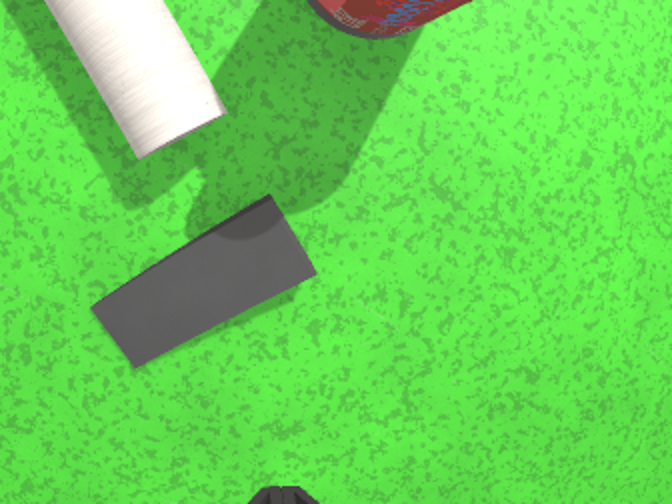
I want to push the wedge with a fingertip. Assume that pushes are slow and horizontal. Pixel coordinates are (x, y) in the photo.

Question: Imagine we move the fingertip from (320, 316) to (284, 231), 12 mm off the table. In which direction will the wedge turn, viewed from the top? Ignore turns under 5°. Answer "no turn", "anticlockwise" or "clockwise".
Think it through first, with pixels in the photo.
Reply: In the photo, it goes mostly up.
The center of mass is at (221, 272).
The push's line passes right of the center of mass.
Pushing up, right of the center of mass, turns it counterclockwise.
Answer: anticlockwise
